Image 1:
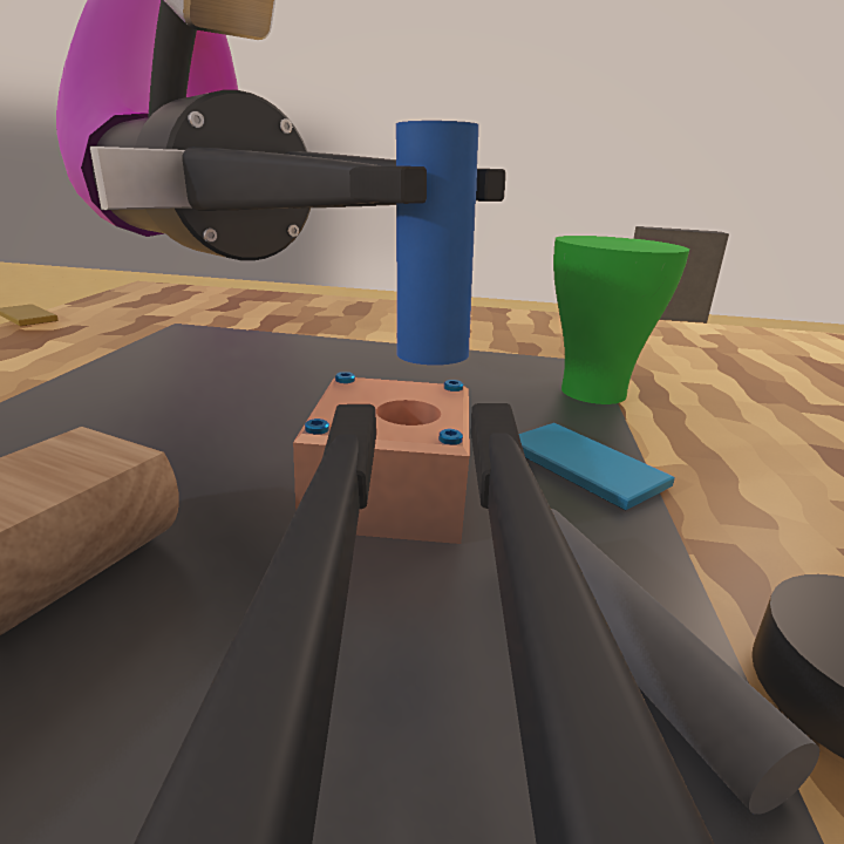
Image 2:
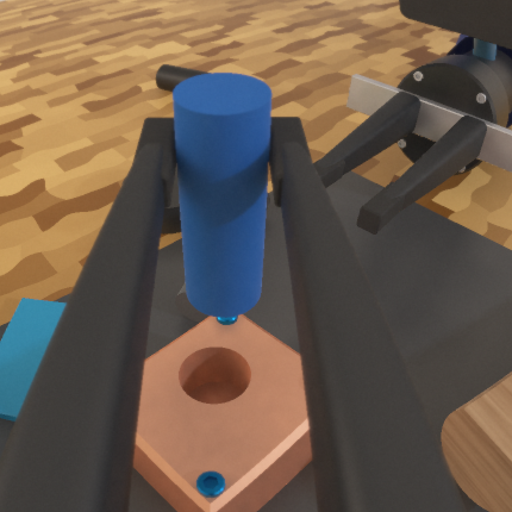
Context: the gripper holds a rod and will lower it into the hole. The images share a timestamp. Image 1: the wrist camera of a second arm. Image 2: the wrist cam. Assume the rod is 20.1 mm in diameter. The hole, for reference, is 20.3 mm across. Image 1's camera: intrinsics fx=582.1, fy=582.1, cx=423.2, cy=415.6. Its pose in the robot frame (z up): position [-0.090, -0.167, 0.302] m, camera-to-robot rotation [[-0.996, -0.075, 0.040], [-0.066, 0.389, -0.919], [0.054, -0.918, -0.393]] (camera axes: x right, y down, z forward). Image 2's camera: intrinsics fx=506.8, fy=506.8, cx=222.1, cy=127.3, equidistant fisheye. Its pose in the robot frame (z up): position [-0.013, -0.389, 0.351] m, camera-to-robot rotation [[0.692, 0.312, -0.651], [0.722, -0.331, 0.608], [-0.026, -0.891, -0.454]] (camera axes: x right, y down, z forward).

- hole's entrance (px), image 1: [408, 412]
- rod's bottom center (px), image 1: [432, 354]
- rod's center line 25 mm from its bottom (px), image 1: [434, 262]
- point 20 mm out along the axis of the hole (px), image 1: [411, 350]
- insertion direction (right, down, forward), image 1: [-0.05, 0.92, 0.39]
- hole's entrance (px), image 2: [214, 374]
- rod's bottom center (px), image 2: [223, 289]
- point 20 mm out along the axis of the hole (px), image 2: [211, 329]
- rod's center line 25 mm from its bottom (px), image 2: [223, 217]
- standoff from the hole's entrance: 22.5 mm
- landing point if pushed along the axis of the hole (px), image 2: [225, 341]
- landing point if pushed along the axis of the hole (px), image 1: [428, 427]
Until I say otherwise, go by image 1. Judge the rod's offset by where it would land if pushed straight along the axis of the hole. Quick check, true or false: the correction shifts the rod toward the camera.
False
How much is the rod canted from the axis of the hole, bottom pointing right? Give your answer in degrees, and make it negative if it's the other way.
2
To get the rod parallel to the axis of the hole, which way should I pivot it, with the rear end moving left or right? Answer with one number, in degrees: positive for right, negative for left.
2
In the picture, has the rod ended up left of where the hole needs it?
No
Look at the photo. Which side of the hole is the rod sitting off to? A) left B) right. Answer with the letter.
B
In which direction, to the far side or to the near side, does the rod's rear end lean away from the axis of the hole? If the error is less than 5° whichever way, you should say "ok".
ok
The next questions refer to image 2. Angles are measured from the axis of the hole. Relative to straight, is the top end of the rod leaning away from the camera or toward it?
It leans 2 degrees toward the camera.
